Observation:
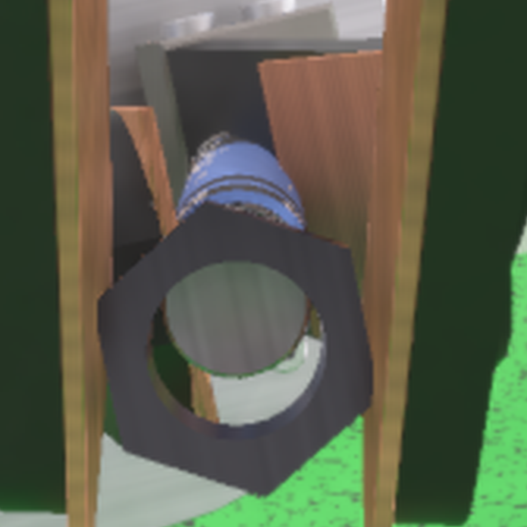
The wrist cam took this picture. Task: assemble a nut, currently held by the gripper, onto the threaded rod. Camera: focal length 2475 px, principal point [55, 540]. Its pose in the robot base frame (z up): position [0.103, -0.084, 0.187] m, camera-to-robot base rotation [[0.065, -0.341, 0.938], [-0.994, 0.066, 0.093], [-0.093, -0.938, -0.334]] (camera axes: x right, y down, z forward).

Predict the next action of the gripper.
Tilt the nut's rear end 3° toward the bottom of the picture, pivoting on its leading end. Move the nut 1.7 mm toward the top of the picture. Then guide it straight on.

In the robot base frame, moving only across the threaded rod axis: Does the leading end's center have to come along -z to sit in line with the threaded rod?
No

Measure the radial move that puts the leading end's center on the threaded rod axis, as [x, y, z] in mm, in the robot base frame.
[0.2, -0.1, 1.6]

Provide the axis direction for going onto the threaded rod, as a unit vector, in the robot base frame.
[0.99, 0.00, -0.13]
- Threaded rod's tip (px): [235, 305]
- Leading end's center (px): [236, 340]
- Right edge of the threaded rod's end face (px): [309, 306]
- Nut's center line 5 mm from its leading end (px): [235, 348]
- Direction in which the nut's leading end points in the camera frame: [0.07, -0.16, 0.98]
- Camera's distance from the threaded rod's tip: 12.9 cm
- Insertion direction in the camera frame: [0.08, -0.21, 0.97]

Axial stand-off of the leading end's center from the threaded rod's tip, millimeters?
Hard to tell from nearly end-on: about 0 to 5 mm. A look from the side would help.
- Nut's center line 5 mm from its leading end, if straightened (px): [235, 353]
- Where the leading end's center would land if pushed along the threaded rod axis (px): [236, 337]
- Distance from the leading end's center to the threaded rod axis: 1.7 mm
